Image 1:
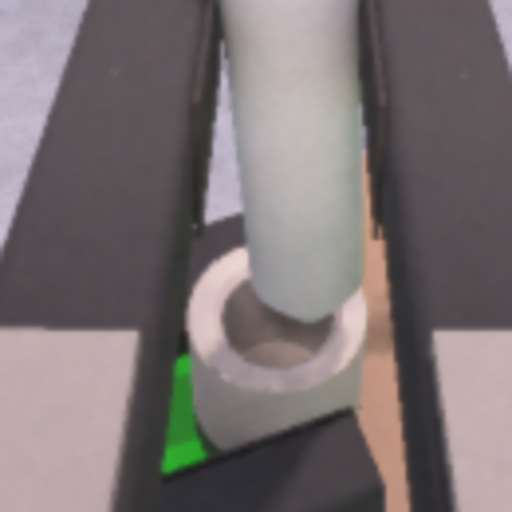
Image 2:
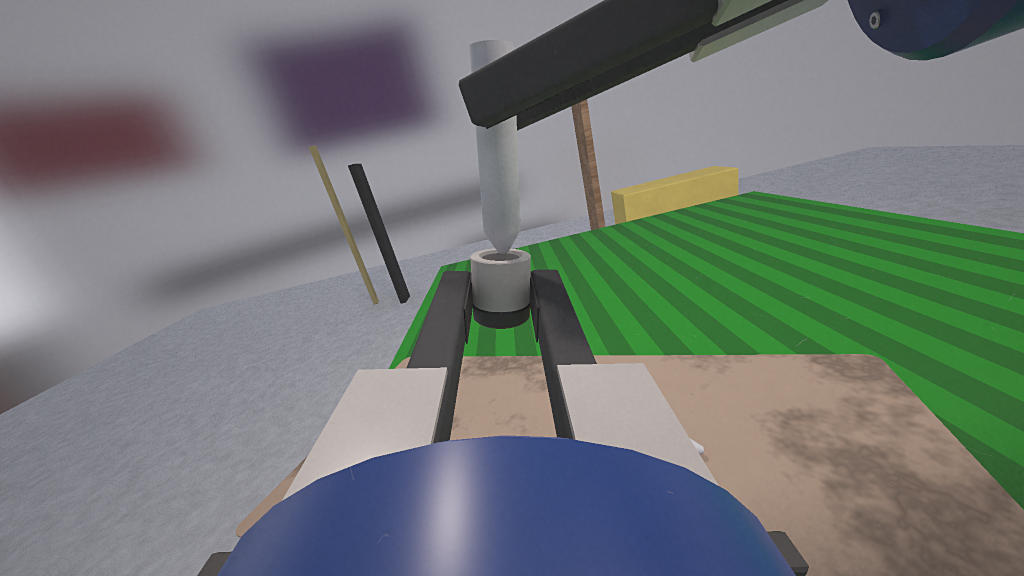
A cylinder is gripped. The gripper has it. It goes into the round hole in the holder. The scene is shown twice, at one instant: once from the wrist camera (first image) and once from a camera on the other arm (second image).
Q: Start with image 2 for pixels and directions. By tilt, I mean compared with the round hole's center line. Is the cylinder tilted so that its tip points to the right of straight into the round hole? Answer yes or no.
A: yes
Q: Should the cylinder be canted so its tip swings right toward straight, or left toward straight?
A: Left
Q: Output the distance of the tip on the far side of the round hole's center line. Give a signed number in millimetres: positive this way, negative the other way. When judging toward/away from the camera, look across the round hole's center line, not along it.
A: 4.5
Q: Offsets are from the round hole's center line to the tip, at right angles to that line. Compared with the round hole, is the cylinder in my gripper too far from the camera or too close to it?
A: It's too far from the camera.
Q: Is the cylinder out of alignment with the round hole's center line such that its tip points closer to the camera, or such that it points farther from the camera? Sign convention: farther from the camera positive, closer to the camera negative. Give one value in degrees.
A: 3
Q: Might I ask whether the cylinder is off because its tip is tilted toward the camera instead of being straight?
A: No
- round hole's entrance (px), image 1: (277, 312)
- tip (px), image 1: (309, 309)
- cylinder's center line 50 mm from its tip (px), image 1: (293, 61)
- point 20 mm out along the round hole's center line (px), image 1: (278, 226)
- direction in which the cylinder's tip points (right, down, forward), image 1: [0.01, 0.73, 0.69]
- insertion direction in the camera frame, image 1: [-0.05, 0.71, 0.70]
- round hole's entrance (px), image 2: (500, 255)
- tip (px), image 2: (503, 251)
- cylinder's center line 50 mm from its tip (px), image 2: (496, 127)
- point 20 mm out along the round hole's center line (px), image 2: (499, 207)
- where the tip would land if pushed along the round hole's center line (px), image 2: (503, 252)
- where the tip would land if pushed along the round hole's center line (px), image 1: (309, 310)
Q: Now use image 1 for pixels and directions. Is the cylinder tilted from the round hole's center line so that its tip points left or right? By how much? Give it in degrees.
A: right, 3°
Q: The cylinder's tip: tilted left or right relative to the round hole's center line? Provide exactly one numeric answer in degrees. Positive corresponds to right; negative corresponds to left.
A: 3
